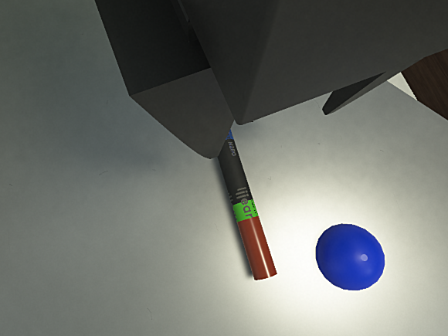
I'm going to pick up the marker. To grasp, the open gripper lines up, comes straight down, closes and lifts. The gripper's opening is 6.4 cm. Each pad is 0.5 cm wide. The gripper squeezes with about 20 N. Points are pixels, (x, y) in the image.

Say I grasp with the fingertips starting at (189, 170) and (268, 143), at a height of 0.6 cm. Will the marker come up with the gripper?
Yes
